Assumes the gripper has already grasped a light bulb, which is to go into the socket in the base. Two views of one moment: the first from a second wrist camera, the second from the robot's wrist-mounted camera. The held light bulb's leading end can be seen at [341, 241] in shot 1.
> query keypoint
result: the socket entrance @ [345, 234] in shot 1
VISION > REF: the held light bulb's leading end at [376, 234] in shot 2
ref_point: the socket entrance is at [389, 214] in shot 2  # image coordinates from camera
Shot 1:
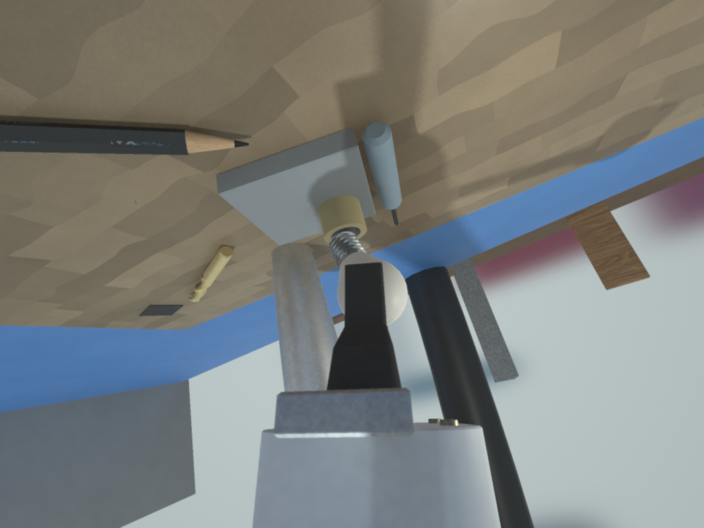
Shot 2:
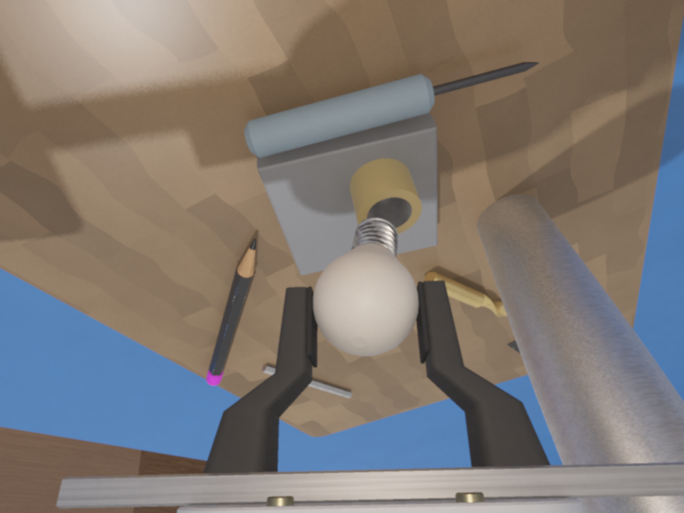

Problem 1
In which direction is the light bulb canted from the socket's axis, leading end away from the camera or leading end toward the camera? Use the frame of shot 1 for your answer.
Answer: away
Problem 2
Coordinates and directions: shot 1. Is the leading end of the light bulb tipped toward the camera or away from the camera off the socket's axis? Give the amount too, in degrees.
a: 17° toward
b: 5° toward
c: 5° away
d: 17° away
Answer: d
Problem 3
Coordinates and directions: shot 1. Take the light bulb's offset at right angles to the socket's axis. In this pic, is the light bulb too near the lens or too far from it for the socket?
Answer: Too near
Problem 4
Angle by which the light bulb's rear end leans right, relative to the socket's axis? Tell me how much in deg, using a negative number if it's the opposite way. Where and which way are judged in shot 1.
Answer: 12
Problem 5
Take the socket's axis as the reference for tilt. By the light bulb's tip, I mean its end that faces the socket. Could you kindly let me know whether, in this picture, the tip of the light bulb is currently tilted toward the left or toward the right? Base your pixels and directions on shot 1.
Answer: The tip is tilted toward the left.
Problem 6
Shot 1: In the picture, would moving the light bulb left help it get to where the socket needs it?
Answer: No
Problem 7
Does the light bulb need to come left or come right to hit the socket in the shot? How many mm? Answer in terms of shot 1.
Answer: Right, 2.6 mm
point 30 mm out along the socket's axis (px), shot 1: [361, 293]
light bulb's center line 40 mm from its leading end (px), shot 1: [382, 311]
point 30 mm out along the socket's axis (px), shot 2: [412, 290]
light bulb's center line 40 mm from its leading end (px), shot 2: [361, 328]
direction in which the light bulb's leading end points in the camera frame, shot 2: [0.16, -0.62, 0.77]
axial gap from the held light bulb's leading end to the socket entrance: 5.5 mm
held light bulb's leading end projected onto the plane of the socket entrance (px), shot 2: [373, 222]
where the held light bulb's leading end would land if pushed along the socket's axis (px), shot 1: [339, 231]
